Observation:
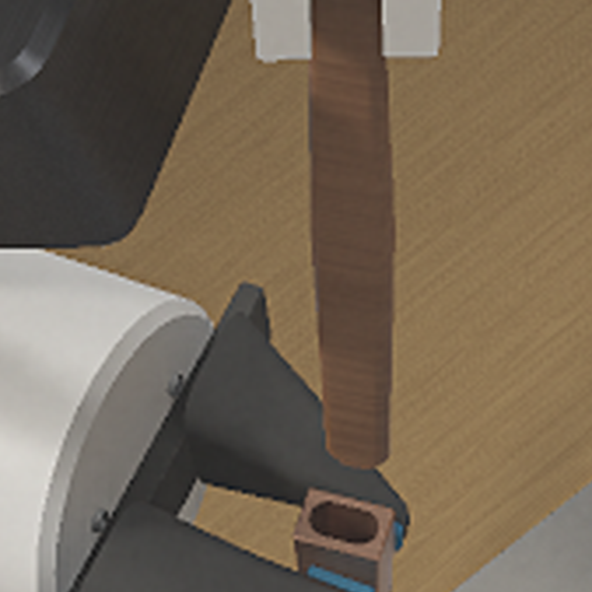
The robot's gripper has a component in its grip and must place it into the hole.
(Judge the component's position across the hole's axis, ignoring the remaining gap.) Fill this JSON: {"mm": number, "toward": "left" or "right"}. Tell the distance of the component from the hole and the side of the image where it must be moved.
{"mm": 3.0, "toward": "left"}
